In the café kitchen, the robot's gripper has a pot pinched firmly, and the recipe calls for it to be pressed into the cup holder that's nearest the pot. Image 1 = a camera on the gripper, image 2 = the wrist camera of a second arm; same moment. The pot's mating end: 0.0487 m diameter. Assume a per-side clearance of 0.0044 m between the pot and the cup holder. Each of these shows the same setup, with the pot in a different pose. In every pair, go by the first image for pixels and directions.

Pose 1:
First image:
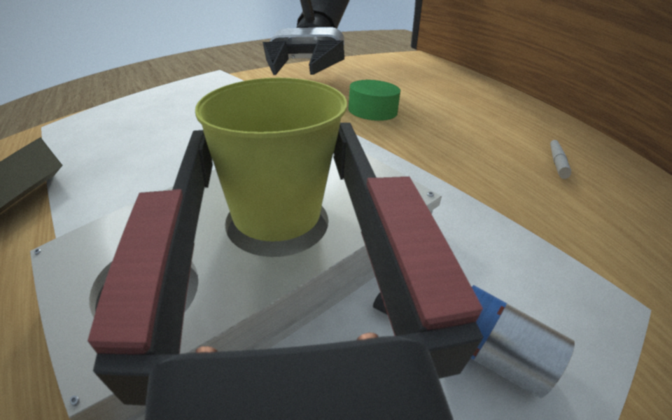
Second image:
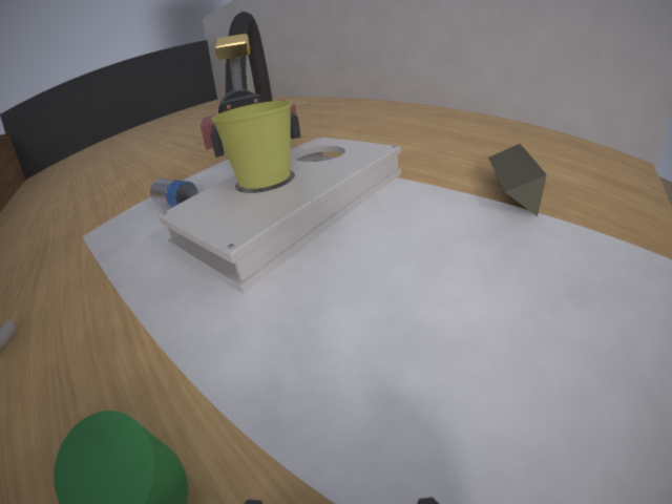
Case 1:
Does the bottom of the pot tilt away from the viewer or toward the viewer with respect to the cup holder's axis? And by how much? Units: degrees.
0 degrees
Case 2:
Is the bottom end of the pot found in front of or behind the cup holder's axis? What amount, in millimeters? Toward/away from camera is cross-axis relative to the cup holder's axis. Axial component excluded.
3.2 mm behind
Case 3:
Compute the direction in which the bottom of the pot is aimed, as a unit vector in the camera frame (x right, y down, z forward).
[-0.05, 0.79, 0.61]

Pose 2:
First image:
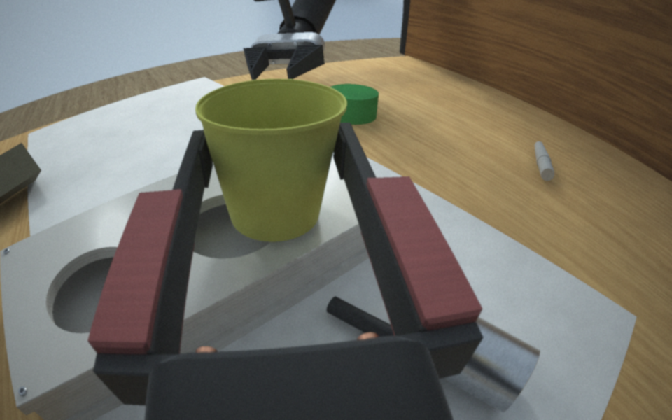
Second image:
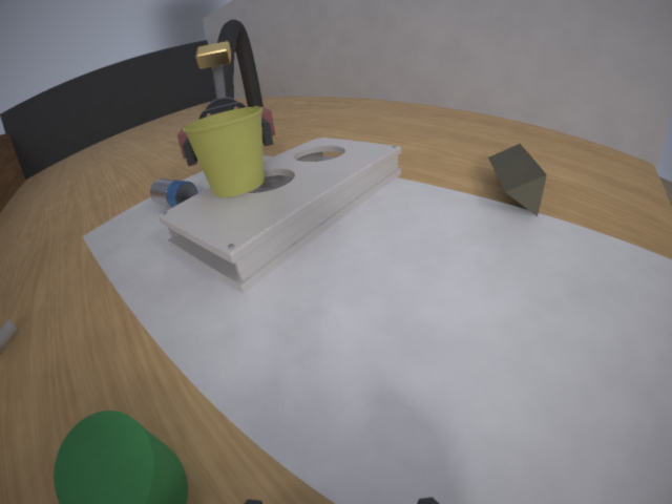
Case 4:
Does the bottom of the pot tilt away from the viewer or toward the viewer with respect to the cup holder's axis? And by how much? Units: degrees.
0 degrees
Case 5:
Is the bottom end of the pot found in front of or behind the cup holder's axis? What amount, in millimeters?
0.7 mm behind
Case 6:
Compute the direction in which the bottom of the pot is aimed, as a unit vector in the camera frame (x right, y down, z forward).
[-0.06, 0.81, 0.59]

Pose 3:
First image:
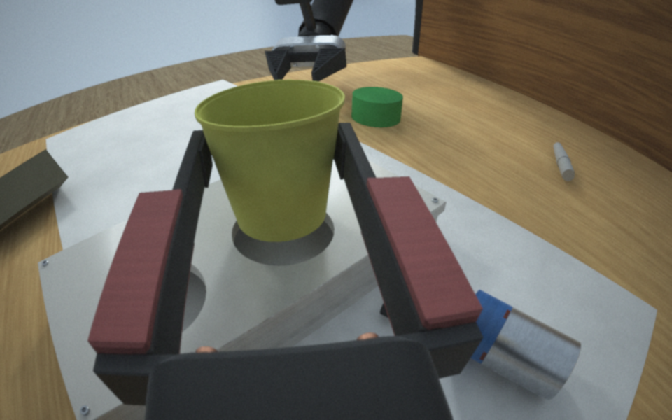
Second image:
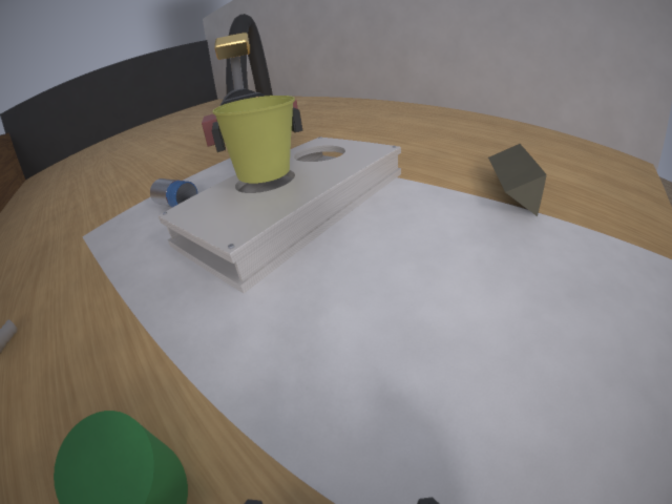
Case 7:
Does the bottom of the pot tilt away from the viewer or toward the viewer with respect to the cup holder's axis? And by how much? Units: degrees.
2 degrees toward
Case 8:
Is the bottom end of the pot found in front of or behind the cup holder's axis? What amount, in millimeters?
2.5 mm behind
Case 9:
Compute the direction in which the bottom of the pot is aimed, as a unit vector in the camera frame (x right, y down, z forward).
[0.02, 0.82, 0.57]

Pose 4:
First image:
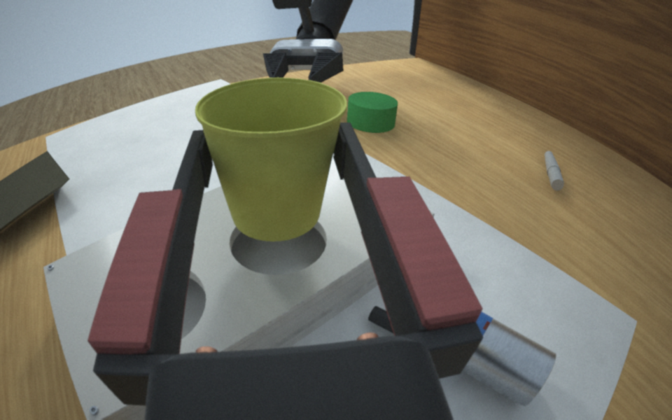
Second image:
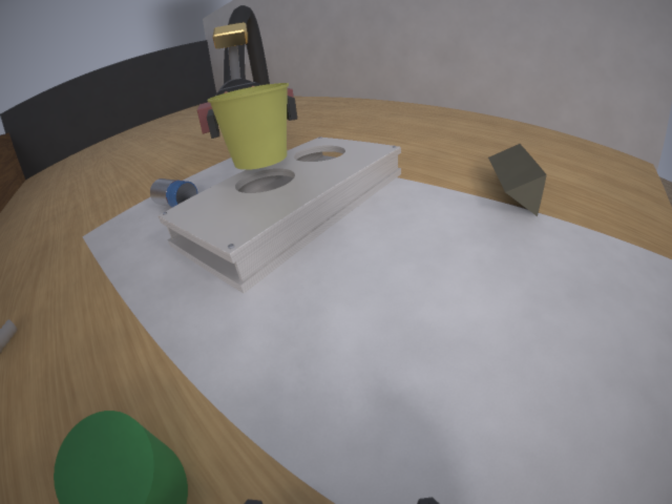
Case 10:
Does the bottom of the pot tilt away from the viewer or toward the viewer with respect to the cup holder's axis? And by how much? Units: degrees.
0 degrees
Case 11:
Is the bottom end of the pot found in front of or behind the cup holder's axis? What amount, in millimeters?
0.0 mm
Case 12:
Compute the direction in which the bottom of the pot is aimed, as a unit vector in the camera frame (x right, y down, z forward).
[-0.05, 0.79, 0.61]
